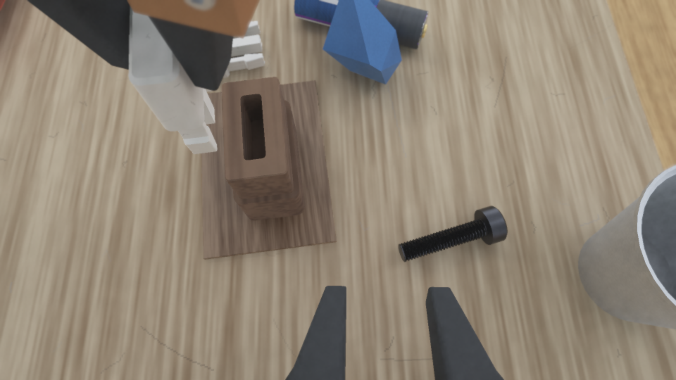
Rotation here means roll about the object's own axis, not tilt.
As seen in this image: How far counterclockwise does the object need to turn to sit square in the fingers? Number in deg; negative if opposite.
-24
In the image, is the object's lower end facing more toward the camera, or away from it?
away
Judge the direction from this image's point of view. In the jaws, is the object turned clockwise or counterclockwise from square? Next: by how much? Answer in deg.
counterclockwise, 24°
